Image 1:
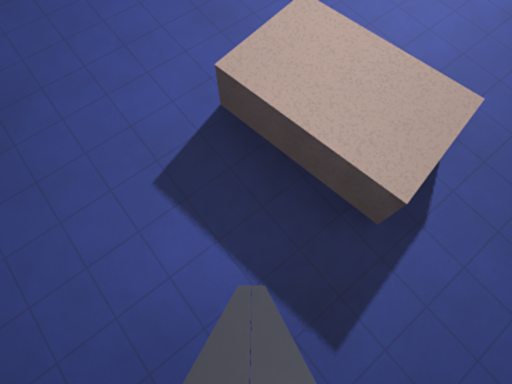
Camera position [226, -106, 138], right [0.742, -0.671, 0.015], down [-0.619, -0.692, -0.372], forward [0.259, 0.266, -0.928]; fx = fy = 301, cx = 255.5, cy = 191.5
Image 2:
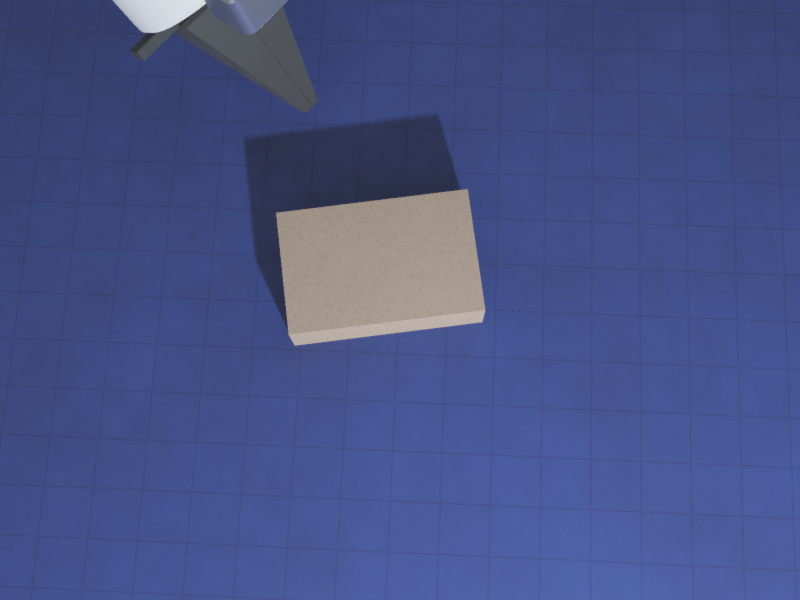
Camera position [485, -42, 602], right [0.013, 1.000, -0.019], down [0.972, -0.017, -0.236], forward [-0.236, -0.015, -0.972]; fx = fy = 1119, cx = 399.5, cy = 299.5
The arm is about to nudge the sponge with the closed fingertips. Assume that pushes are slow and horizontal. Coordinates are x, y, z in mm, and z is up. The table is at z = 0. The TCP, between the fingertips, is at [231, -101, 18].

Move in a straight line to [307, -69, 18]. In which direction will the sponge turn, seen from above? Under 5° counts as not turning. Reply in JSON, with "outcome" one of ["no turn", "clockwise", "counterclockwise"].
{"outcome": "no turn"}

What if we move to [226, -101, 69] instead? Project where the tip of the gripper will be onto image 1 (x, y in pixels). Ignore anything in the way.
[236, 293]

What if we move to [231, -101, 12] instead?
[251, 293]
